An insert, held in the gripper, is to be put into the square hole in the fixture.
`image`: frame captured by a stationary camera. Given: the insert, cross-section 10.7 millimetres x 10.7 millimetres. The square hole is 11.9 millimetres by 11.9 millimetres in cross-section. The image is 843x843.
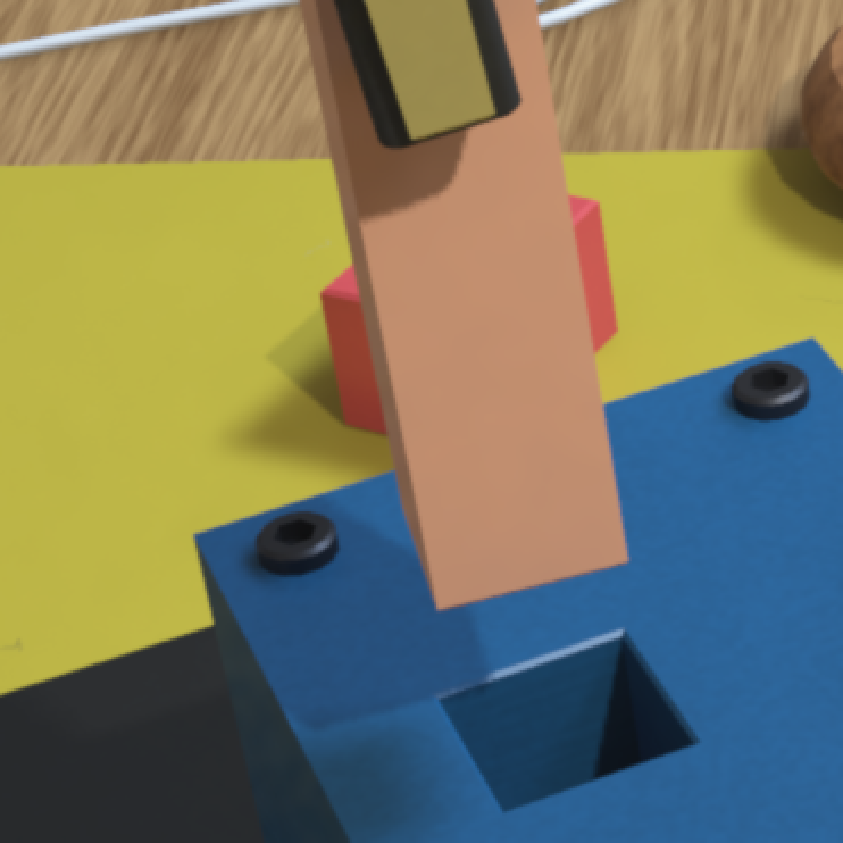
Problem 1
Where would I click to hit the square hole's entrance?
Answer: (564, 718)
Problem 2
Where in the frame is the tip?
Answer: (514, 539)
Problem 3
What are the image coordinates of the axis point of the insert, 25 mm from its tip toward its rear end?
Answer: (442, 147)
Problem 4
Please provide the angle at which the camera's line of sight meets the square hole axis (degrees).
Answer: 51.4°
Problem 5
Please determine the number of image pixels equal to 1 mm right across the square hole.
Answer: 17.0
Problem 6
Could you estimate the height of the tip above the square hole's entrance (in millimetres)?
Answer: 15 mm
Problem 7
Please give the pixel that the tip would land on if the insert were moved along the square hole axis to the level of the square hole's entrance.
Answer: (550, 750)
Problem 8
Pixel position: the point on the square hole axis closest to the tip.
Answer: (529, 508)
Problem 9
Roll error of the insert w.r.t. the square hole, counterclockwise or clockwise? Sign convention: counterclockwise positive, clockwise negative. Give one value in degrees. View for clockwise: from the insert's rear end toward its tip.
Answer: -7.5
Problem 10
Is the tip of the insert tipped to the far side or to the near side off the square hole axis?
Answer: near side
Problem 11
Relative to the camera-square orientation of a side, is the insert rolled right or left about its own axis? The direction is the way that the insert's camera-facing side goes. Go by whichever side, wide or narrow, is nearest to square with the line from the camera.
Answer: right
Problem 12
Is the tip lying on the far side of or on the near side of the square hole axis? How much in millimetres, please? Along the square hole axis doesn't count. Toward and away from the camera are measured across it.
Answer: near side, 3 mm
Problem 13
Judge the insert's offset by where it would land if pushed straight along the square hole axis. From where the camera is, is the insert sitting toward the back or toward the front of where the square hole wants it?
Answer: front
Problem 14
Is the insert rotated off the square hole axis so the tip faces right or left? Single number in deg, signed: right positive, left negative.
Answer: 0.7
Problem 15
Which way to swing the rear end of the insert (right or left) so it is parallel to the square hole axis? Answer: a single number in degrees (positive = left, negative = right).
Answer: -0.7
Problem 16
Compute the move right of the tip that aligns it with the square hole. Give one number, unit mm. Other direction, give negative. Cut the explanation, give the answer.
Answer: 1
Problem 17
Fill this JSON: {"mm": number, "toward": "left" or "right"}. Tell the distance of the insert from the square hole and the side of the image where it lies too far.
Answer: {"mm": 1, "toward": "left"}
